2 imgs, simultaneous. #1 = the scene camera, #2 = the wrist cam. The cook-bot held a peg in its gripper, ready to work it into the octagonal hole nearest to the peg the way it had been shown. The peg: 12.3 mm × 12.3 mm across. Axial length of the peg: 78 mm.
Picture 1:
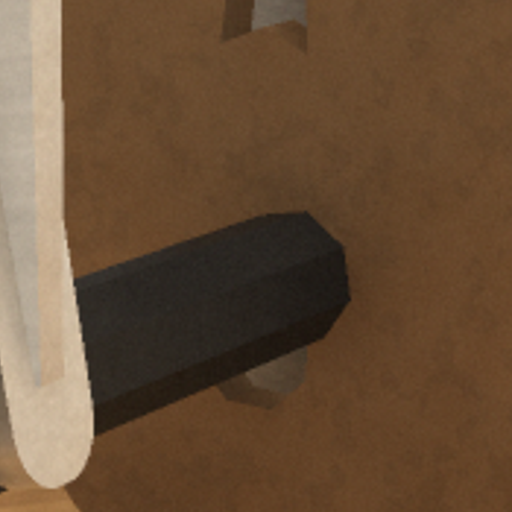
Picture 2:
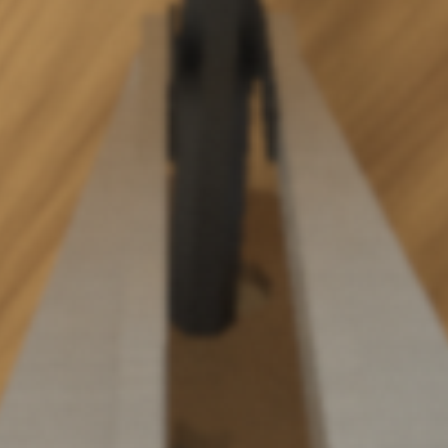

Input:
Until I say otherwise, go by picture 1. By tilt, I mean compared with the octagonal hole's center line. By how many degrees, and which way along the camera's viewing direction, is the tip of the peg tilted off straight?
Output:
2° toward the camera
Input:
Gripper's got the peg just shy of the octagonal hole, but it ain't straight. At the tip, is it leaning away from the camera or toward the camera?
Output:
Toward
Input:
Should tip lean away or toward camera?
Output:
away
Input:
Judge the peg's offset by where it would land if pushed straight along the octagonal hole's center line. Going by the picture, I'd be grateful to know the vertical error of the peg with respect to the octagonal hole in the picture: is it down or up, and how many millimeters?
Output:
Up, 4.4 mm
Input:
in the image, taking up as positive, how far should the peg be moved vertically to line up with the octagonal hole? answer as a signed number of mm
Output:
-4.4 mm
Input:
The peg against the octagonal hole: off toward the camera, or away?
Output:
toward the camera
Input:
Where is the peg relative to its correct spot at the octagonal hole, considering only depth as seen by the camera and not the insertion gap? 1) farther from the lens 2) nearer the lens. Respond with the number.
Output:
2
